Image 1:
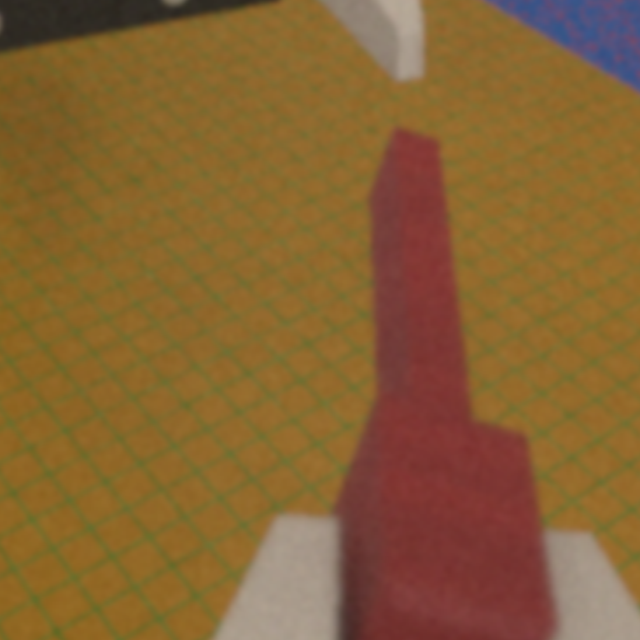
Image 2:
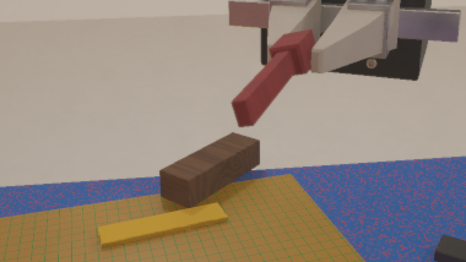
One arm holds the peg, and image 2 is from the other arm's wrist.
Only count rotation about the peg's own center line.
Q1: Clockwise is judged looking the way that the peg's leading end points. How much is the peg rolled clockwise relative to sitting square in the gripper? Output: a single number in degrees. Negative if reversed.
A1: 14.9
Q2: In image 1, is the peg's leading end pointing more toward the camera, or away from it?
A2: Away
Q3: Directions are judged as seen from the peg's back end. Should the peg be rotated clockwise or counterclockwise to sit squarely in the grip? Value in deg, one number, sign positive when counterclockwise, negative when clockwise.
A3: 14.9
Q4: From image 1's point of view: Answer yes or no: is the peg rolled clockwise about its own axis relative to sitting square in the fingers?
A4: Yes
